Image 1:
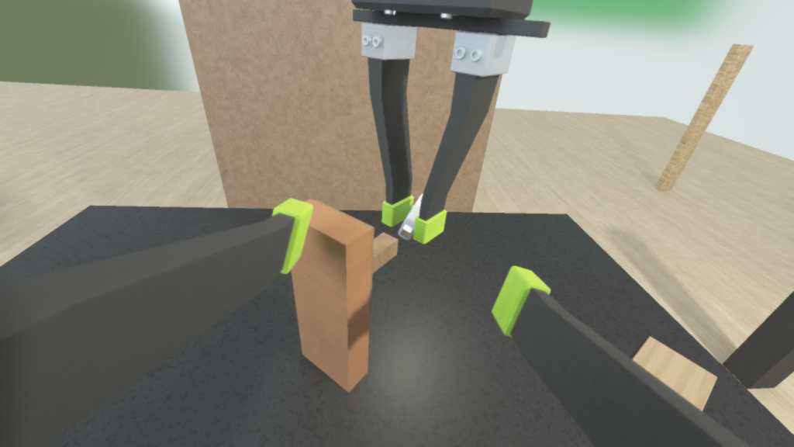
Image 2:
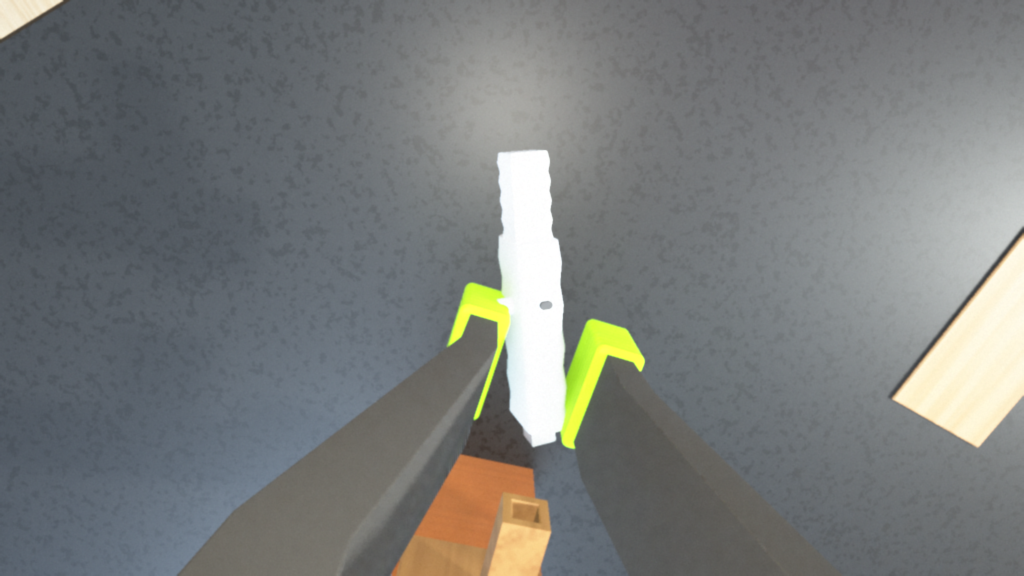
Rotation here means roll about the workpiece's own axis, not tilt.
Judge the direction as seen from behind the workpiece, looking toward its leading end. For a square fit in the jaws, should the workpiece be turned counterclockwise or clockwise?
clockwise
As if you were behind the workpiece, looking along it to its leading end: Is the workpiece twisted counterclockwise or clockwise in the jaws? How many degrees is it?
counterclockwise, 20°
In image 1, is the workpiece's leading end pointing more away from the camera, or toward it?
toward
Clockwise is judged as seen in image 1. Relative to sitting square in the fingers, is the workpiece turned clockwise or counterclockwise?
clockwise
